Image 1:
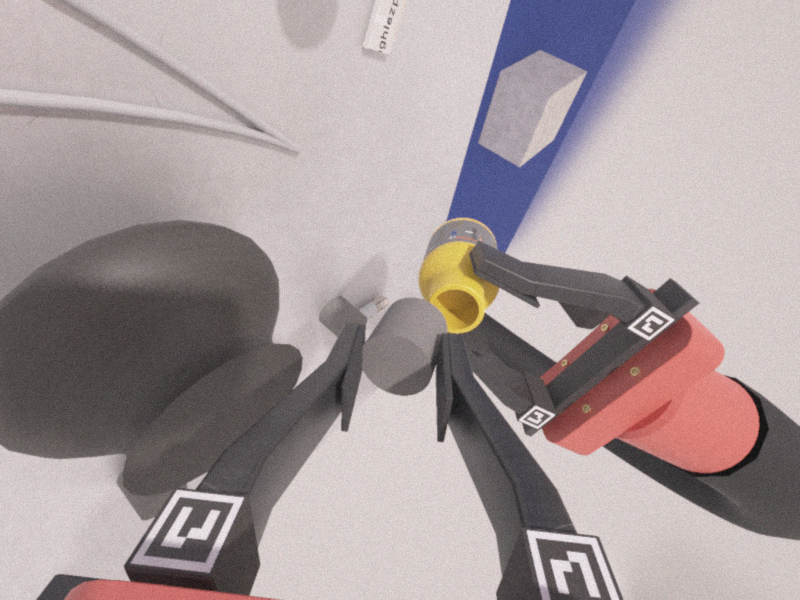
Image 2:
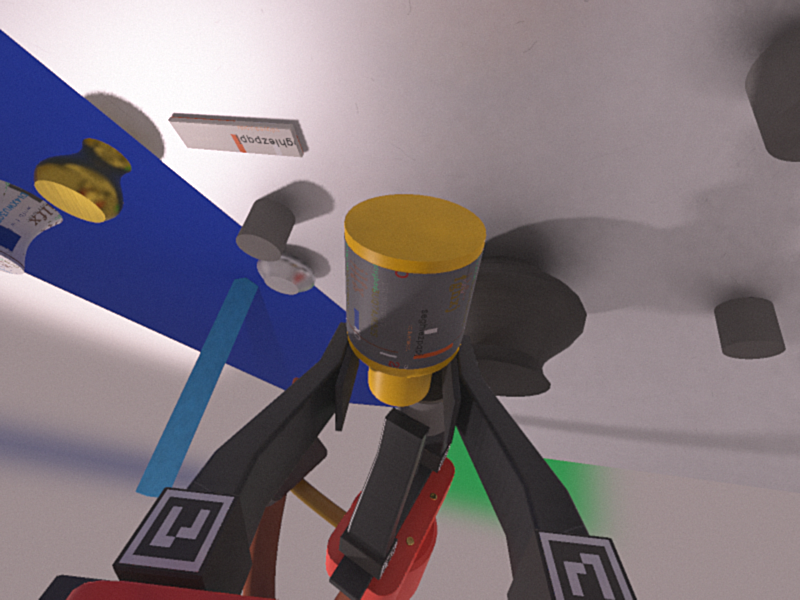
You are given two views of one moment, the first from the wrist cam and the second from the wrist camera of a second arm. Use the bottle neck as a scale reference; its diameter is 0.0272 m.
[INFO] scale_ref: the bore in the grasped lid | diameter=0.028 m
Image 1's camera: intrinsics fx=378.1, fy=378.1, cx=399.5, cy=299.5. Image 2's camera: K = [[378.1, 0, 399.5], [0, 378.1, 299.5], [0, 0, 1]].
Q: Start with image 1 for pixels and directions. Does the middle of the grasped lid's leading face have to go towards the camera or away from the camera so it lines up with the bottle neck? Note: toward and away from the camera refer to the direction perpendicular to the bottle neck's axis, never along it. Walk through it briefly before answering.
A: Image 1: leading end at (415,325), bottle neck at (455,310)
Image 2: leading end at (427,375), bottle neck at (399,381)
Let g be the gap along the axis, d the offset away from image 1's camera, and s the offset to the right in image 1
s ≈ -17.1 mm
In image 1 it looks 9.5 mm out along the axis: 0.5 g + 0.86 d + 0.08 s = 9.5
In image 2 it looks 13.6 mm across the axis (right is positive): 0.92 d - 0.4 s = 13.6
Solving: g = 9.1 mm, d = 7.3 mm
Answer: towards
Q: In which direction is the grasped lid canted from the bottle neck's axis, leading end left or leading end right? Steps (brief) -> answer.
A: Leading end at (415,325)
30 mm back along its center line: (395,364)
If it were straight, that would be at (404,365)
The difference has a component of 8.8 px left
At about 2.46 px/mm, that's 8.8 / 2.46 = 3.6 mm
Its tail end leans asin(3.6 / 30) = 7° that way, so its leading end points right
Answer: right
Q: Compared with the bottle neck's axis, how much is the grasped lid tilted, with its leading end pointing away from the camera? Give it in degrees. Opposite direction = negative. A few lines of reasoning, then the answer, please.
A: Leading end at (415,325)
30 mm back along its center line: (395,364)
If it were straight, that would be at (404,365)
The difference has a component of 1.4 px away from the camera
At about 1.93 px/mm, that's 1.4 / 1.93 = 0.7 mm
Its tail end leans asin(0.7 / 30) = 1° that way, so its leading end points towards the camera
Answer: -1
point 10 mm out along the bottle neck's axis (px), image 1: (454,320)
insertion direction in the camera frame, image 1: [0.18, -0.47, 0.86]
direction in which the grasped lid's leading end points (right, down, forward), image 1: [0.30, -0.47, 0.83]
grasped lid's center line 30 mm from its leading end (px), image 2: (425,408)
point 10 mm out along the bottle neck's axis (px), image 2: (397,395)
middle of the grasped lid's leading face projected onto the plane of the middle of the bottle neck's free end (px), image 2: (430,363)
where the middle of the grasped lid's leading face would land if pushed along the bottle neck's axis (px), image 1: (418,316)
